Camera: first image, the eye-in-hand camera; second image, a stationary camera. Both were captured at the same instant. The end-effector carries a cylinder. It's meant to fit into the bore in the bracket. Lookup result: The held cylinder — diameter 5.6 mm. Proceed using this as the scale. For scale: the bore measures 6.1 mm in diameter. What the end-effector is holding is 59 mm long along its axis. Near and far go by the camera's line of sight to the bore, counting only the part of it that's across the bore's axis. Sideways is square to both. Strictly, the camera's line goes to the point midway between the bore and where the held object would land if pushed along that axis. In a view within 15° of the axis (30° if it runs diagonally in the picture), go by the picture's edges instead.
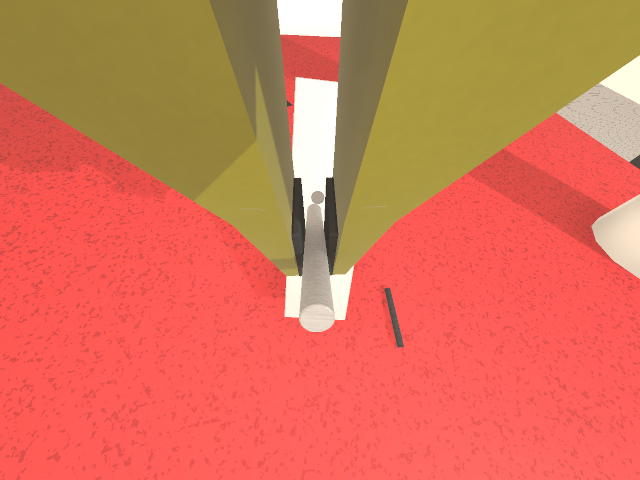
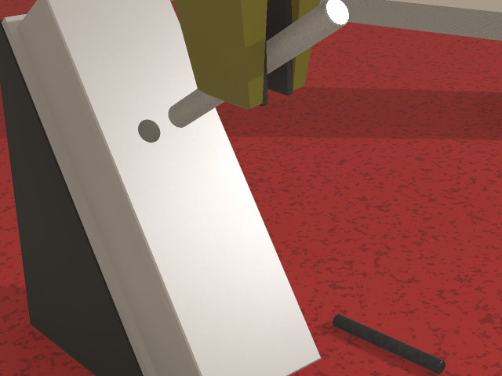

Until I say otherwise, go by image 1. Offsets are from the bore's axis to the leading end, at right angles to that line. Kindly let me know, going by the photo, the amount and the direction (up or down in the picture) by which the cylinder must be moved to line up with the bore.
Up, 2.0 mm
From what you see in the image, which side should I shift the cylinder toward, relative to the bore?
The right
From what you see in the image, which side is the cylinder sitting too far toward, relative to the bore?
The left
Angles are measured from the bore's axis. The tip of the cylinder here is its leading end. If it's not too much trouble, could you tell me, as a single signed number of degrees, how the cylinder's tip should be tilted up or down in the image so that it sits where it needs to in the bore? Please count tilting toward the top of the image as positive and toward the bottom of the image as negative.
-3°
